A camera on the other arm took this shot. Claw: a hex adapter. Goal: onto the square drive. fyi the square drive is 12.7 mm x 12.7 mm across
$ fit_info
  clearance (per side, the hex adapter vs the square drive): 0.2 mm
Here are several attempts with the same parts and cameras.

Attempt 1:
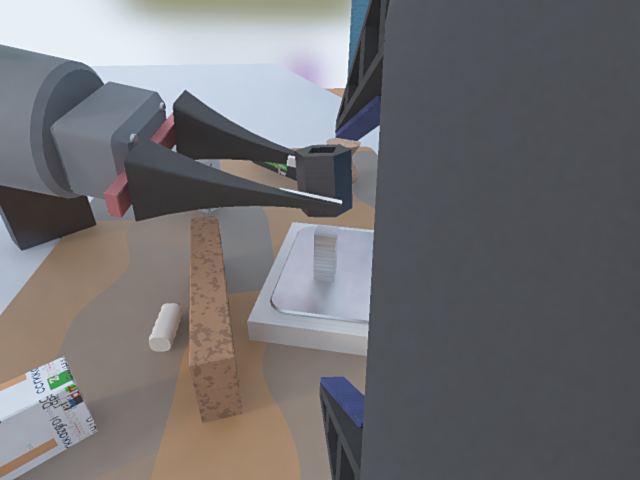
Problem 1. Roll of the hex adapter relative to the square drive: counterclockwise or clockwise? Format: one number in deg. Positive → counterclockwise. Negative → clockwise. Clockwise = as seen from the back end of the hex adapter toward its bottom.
0
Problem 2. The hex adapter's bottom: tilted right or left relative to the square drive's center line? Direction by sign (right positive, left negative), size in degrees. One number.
+5
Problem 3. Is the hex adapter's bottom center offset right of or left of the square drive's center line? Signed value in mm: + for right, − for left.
-1.1
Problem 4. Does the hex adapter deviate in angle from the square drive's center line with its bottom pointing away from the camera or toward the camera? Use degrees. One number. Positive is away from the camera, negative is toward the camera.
-5
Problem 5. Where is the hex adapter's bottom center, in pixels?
[325, 208]
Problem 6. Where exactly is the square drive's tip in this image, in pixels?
[326, 230]
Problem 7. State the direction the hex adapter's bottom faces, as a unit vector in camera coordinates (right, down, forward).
[0.06, 0.90, 0.44]
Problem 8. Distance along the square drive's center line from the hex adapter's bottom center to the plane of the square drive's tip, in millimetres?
12.7 mm

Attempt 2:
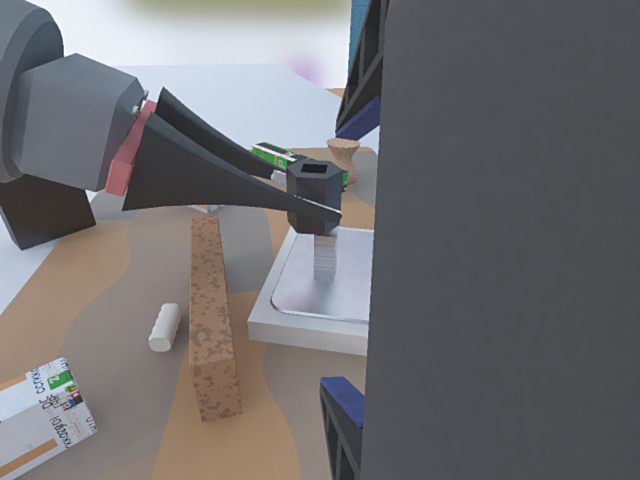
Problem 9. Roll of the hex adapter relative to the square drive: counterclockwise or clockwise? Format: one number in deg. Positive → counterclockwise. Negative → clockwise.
+3
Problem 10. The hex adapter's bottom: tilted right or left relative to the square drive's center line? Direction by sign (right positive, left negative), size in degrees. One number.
0
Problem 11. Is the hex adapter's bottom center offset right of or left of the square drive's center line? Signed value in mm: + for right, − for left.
-7.6
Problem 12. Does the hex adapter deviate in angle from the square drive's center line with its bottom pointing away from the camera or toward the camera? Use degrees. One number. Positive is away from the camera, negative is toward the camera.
0
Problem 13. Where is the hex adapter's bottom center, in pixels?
[313, 223]
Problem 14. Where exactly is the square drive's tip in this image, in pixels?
[326, 230]
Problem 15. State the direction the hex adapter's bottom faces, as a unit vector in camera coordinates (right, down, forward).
[-0.02, 0.85, 0.52]
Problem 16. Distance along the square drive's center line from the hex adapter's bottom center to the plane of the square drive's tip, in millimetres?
4.1 mm

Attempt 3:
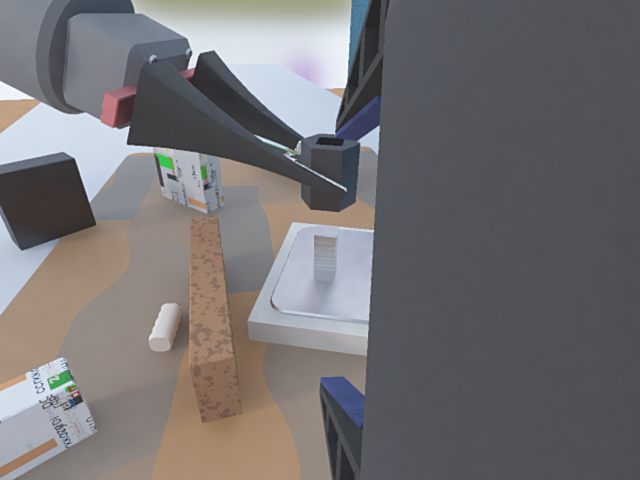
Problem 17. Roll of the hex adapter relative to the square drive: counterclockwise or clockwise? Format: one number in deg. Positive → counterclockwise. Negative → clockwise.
0
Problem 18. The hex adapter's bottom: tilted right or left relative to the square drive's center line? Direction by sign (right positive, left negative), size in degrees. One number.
0
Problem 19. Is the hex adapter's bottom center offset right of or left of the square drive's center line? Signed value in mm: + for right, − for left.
0.0
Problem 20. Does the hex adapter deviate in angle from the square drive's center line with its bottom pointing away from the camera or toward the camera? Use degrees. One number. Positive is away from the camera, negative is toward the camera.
0
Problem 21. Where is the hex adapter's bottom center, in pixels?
[328, 200]
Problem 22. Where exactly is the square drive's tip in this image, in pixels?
[326, 230]
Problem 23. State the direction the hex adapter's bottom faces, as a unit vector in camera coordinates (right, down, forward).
[-0.02, 0.85, 0.52]
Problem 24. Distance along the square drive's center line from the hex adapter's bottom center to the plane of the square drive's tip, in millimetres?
18.7 mm

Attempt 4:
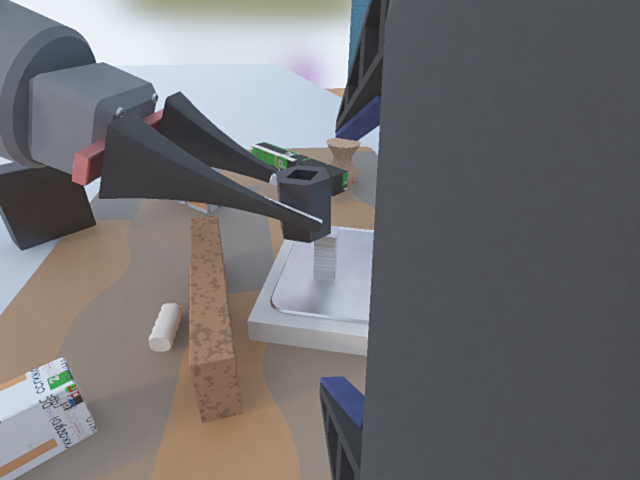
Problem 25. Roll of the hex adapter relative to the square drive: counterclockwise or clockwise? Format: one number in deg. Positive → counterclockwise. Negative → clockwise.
-10
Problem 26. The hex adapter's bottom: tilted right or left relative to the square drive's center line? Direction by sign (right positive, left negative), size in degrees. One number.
+3
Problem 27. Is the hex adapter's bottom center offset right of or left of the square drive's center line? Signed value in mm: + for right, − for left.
-12.0
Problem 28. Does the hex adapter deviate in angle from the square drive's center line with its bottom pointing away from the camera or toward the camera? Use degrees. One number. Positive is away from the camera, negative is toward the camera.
-1
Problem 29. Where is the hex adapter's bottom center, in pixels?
[305, 230]
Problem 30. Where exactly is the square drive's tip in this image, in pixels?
[326, 230]
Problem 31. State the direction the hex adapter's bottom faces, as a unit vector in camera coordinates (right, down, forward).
[0.02, 0.86, 0.51]
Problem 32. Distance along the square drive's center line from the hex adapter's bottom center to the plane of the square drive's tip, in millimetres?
2.6 mm

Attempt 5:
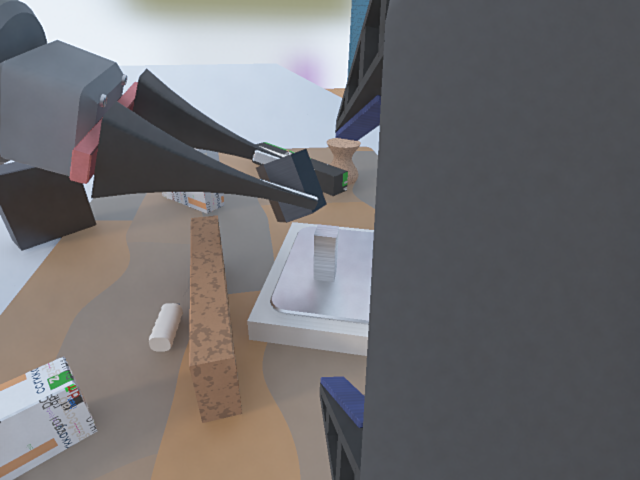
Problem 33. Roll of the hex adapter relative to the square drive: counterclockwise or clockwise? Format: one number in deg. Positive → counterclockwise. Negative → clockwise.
+9
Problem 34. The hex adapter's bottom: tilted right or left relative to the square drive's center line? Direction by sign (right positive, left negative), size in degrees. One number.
+22
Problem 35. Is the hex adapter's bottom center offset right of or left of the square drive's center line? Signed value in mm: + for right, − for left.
-14.0
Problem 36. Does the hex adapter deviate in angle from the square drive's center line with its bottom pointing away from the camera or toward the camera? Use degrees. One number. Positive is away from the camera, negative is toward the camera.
-17
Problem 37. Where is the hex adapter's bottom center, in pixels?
[302, 213]
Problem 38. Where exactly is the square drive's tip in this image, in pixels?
[326, 230]
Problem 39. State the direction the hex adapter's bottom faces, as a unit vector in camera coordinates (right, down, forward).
[0.35, 0.91, 0.23]
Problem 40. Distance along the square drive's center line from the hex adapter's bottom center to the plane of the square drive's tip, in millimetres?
9.2 mm

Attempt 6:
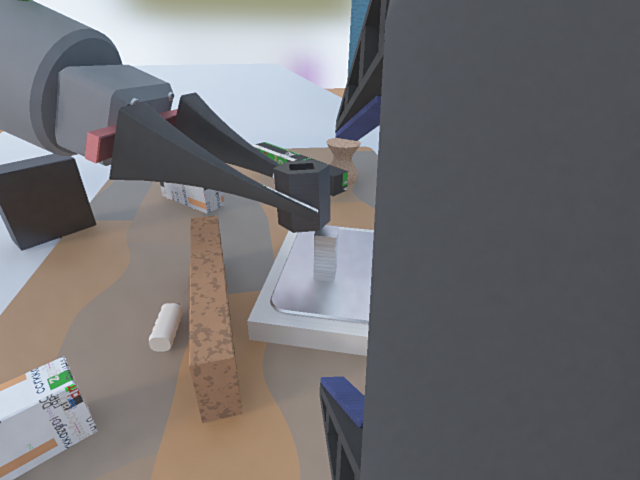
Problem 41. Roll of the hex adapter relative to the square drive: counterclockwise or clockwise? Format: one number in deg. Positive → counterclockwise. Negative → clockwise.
+15
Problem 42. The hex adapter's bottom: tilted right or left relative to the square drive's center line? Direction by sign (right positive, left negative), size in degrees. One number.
+3
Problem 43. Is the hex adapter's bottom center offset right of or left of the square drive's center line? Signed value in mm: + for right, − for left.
-12.6
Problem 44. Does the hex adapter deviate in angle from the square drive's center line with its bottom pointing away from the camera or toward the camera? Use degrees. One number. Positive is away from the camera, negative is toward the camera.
-5
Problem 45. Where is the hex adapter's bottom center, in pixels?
[304, 222]
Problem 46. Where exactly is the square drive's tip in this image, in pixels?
[326, 230]
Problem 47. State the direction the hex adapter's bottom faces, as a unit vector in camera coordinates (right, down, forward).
[0.03, 0.90, 0.44]
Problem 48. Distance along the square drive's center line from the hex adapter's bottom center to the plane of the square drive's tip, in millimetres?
3.4 mm
